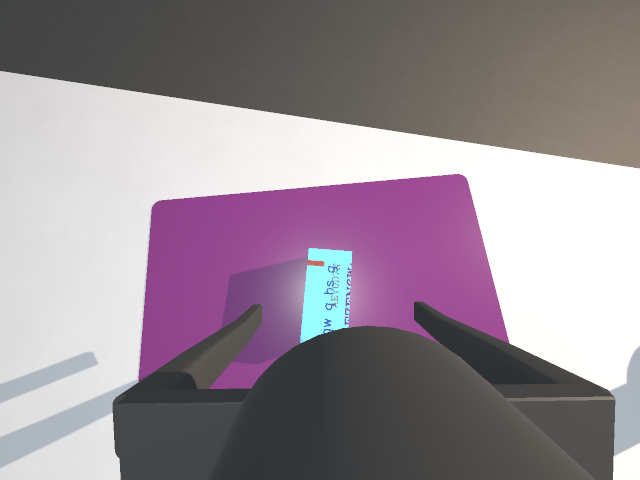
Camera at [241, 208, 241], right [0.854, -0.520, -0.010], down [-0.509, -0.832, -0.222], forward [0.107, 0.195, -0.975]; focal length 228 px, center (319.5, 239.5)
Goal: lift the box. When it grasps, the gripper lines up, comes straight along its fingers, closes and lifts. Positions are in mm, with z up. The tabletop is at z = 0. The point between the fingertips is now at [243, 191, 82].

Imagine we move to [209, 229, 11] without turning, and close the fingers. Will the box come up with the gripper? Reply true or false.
false

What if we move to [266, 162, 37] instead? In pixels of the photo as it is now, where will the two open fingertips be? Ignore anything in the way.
[315, 324] and [435, 322]

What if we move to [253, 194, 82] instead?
[272, 301] and [422, 298]
